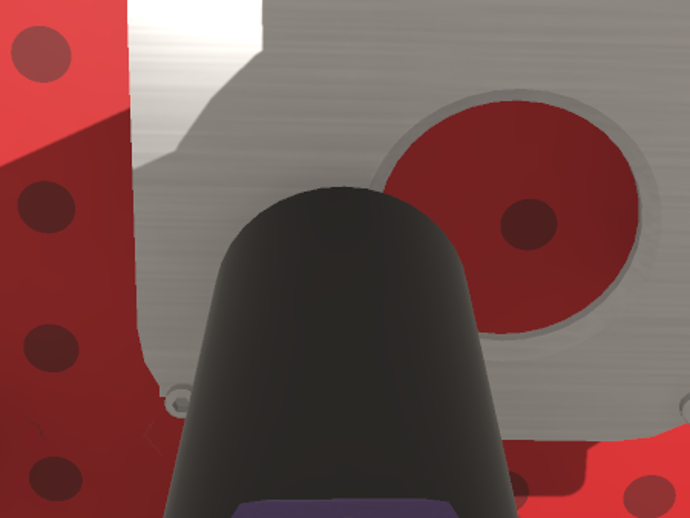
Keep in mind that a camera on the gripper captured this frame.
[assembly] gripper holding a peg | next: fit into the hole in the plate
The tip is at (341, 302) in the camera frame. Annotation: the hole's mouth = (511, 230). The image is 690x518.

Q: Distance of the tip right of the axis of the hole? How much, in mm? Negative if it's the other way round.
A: -21.7
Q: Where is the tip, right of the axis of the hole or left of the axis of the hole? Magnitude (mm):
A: 21.7 mm left
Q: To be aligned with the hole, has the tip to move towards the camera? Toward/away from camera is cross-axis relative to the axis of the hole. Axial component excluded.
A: Yes
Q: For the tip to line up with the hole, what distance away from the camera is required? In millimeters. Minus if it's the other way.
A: -4.9
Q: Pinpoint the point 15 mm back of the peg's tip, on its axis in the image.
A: (341, 382)
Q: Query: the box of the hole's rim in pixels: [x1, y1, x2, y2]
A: [378, 105, 645, 346]
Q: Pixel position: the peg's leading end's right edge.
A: (467, 284)
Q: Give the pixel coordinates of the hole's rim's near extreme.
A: (495, 106)
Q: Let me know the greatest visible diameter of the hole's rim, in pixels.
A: 268
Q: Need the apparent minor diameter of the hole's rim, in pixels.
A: 239
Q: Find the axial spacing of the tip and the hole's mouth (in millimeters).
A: 2.5
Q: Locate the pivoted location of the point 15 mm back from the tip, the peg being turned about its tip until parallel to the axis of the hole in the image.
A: (341, 382)
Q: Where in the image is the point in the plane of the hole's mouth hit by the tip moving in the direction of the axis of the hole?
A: (341, 291)
